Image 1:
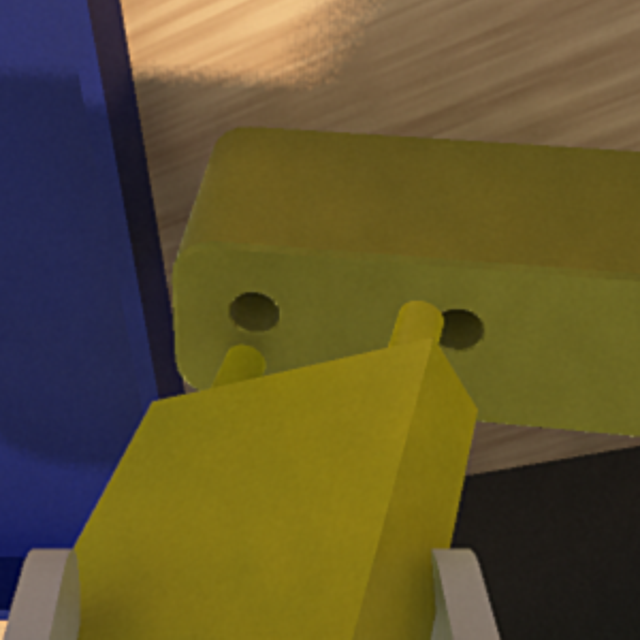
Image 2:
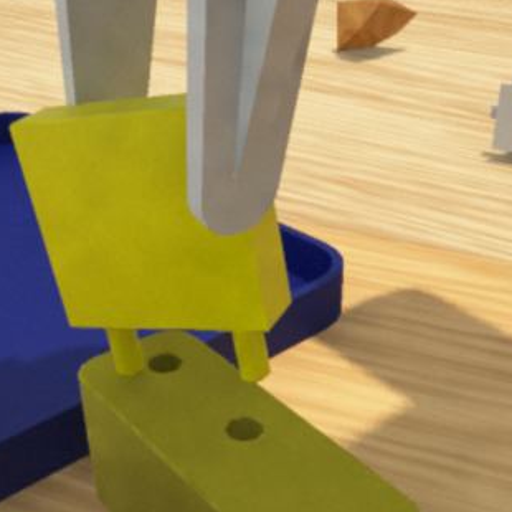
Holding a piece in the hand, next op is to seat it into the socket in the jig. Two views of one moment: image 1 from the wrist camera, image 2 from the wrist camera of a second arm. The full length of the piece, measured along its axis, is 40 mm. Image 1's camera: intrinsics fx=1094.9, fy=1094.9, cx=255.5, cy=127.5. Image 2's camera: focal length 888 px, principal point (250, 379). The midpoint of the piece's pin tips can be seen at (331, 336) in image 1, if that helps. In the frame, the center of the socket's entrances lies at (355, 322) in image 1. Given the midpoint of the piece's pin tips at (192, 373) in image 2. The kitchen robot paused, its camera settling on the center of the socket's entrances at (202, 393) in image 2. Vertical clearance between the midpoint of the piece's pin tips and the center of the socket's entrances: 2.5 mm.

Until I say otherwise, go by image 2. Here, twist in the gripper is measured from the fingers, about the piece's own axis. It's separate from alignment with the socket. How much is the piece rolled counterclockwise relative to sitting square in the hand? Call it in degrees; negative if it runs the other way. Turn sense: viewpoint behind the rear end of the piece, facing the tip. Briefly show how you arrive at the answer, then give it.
Across its tip, its midline runs from (120, 370) to (269, 377)
Square in the fingers, that would run from (151, 349) to (239, 401)
So it's rolled about 32° counterclockwise
=> 32

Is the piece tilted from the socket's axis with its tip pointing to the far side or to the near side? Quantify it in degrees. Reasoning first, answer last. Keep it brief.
If it were straight, the piece would be seen about 55° from end-on
It's seen about 63° from end-on
Its rear end leans 63 - 55 = 8° to the far side, so its tip points to the near side
=> near side, 8°

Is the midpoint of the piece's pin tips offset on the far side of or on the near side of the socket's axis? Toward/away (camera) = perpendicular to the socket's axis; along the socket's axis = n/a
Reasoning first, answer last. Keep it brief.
Image 2: tip at (192, 373), socket at (202, 393)
Image 1: tip at (331, 336), socket at (355, 322)
Let g be the gap along the axis, d the offset away from image 2's camera, and s the offset to the right in image 2
s ≈ -1.4 mm
In image 2 it looks 3.1 mm out along the axis: 0.81 g + 0.59 d = 3.1
In image 1 it looks -2.3 mm across the axis (right is positive): -0.86 d + 0.51 s = -2.3
Solving: g = 2.5 mm, d = 1.8 mm
=> far side

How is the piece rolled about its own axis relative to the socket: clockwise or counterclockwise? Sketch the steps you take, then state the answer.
Across its tip, its midline runs from (120, 370) to (269, 377)
Matched to the socket, that would run from (150, 350) to (240, 400)
So it's rolled about 31° counterclockwise
=> counterclockwise

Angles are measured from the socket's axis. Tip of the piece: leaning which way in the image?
Right

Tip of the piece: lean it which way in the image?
Left

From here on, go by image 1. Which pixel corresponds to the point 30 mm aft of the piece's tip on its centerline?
(238, 579)

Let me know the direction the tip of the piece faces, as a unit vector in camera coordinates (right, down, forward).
[0.31, -0.51, 0.80]

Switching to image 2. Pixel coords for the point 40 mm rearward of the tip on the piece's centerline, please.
(128, 108)

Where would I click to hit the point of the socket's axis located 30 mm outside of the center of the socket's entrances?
(191, 210)

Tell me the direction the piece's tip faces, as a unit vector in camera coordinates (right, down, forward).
[0.18, 0.86, 0.48]

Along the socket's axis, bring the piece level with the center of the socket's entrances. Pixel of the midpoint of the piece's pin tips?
(193, 387)

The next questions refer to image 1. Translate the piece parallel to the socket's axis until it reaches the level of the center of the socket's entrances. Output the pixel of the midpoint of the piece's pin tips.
(332, 321)
